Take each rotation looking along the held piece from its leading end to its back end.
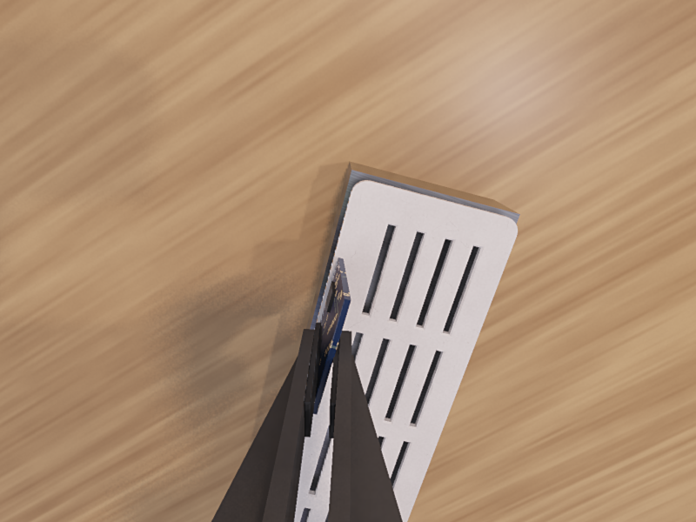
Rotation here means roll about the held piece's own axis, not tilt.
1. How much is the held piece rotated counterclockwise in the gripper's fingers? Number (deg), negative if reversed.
13
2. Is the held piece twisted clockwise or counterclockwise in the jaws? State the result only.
Counterclockwise
